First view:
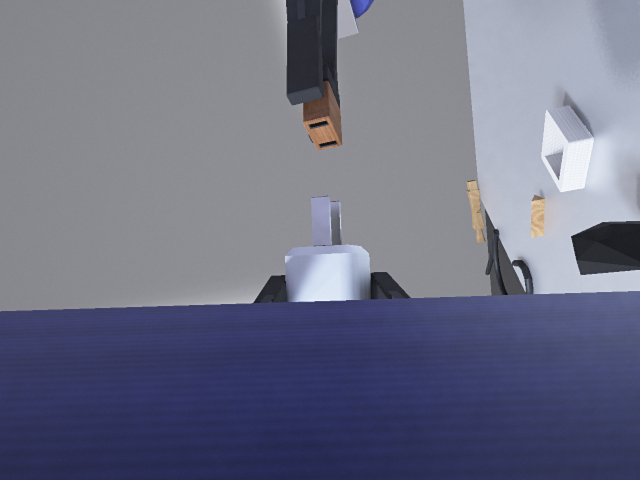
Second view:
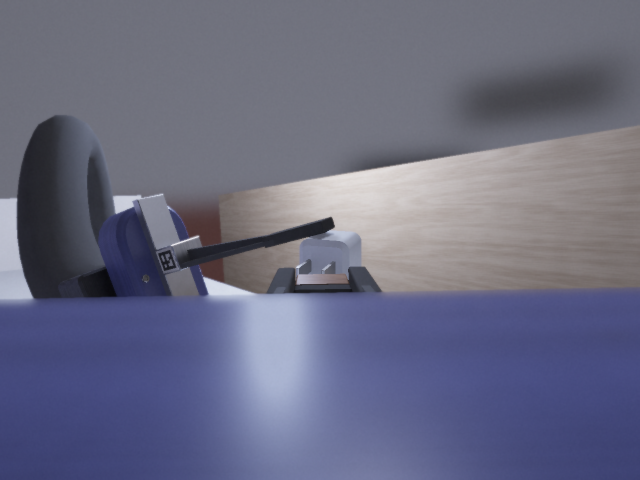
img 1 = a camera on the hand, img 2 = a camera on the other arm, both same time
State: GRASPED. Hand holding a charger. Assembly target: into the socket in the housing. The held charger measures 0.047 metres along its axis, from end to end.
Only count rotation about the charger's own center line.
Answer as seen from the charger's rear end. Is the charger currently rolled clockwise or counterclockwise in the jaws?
counterclockwise
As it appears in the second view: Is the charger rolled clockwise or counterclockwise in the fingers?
clockwise
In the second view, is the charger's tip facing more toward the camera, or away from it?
toward
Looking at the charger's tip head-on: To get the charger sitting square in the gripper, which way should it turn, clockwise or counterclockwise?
counterclockwise
